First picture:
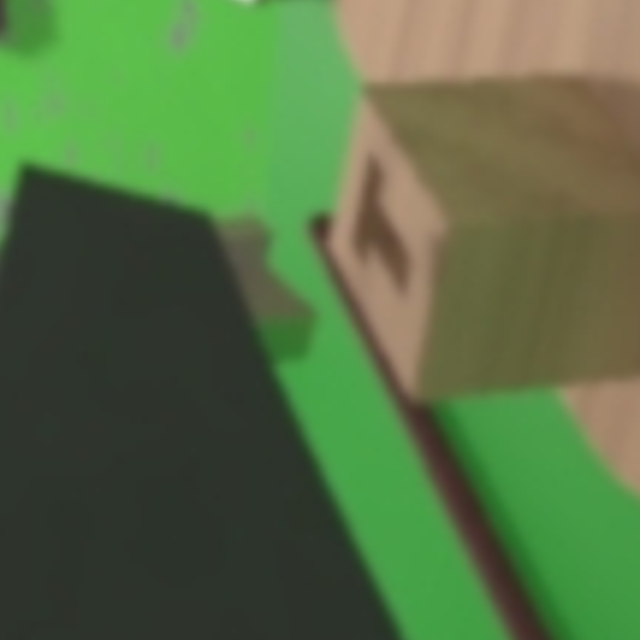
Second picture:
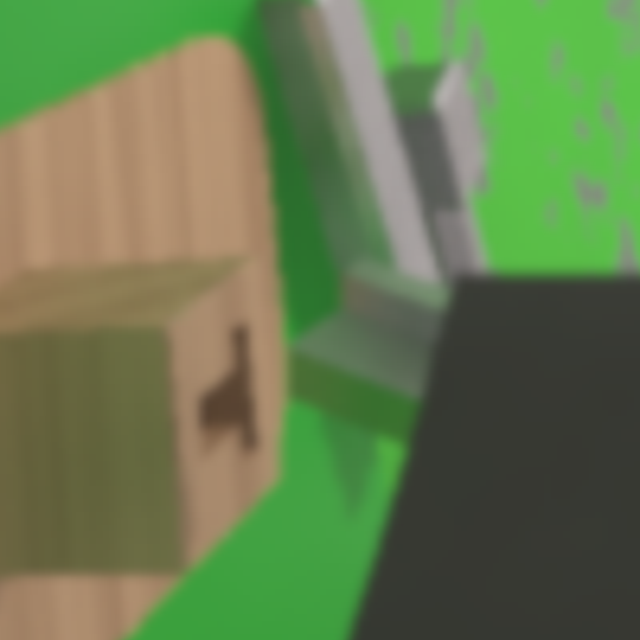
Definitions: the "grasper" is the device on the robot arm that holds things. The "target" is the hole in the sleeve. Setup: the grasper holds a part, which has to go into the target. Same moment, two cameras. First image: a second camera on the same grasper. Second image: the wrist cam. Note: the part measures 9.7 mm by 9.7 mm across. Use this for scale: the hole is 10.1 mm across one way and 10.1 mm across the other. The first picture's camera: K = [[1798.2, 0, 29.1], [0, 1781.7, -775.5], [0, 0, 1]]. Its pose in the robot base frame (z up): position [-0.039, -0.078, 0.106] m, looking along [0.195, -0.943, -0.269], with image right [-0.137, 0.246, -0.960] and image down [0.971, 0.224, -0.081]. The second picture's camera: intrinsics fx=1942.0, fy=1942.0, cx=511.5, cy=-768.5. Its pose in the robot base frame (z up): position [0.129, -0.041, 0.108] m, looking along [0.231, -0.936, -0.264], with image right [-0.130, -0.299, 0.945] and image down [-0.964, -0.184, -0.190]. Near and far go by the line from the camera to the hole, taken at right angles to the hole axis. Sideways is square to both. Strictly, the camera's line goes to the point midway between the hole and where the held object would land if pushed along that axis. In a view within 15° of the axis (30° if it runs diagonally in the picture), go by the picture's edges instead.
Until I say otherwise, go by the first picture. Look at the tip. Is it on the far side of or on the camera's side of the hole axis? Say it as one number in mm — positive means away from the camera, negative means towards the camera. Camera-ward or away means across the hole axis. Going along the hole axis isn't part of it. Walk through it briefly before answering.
The first picture: tip at [281, 299], hole at [383, 237]
The second picture: tip at [321, 341], hole at [227, 405]
Let g be the gap along the axis, d the offset away from the first picture's camera, and s the offset downward in the first picture
s ≈ 4.1 mm
In the first picture it looks 9.6 mm out along the axis: 0.9 g + 0.43 d - 0.01 s = 9.6
In the second picture it looks -4.2 mm across the axis (down is positive): -0.88 d - 0.47 s = -4.2
Solving: g = 9.5 mm, d = 2.6 mm
Answer: 2.6

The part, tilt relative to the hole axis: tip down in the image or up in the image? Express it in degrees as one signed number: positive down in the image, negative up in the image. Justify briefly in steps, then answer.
Tip at [281, 299]
10 mm back along its center line: [196, 311]
If it were straight, that would be at [174, 308]
The difference has a component of 4.4 px down in the image
At about 13.62 px/mm, that's 4.4 / 13.62 = 0.3 mm
Its back end leans asin(0.3 / 10) = 2° that way, so its tip points up in the image
Answer: -2

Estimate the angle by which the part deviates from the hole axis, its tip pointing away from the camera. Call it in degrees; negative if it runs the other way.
21

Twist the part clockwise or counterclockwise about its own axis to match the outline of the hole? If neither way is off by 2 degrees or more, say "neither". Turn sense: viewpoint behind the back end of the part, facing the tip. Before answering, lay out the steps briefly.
Across its tip, its midline runs from [269, 345] to [294, 253]
Matched to the hole, that would run from [264, 340] to [298, 257]
So it's rolled about 8° counterclockwise
Answer: clockwise

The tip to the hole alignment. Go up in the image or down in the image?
up

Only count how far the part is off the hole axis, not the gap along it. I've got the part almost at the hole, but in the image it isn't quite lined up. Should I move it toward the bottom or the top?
top
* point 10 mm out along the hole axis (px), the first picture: [280, 245]
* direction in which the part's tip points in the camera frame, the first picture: [0.80, 0.23, 0.56]
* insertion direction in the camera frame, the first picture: [0.96, 0.08, 0.27]
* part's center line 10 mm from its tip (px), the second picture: [420, 380]
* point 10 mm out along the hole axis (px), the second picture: [339, 401]
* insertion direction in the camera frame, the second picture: [-0.95, 0.19, 0.26]
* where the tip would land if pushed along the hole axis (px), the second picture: [216, 346]
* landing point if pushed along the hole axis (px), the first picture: [378, 290]

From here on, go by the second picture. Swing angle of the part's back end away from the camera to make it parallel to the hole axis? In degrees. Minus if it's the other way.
12

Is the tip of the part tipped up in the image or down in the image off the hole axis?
up
